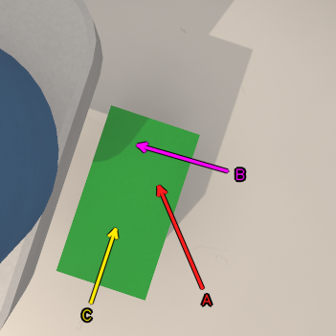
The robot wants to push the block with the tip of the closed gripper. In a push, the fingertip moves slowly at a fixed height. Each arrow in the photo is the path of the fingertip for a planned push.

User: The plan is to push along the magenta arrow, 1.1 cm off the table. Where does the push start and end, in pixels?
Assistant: From (227, 171) to (138, 145)

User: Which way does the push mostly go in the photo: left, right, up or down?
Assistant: left

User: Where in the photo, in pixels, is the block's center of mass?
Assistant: (128, 194)

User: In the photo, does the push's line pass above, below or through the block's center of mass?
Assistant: Above it

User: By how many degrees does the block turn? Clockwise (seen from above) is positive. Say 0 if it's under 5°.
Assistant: -31
